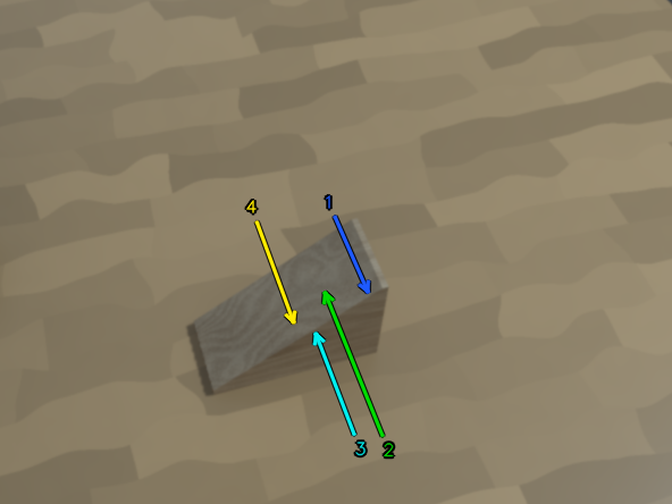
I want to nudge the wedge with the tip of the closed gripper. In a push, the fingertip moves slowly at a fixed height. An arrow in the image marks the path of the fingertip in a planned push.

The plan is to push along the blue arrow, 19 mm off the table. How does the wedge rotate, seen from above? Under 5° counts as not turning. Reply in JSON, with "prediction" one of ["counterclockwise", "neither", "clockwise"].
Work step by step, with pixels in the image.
The push goes from (335, 216) to (367, 291).
In the image, it goes mostly down.
The center of mass is at (308, 311). Projected to the push's height, it's at (308, 303).
The push's line passes right of the center of mass.
Pushing down, right of the center of mass, turns it clockwise.
Answer: {"prediction": "clockwise"}
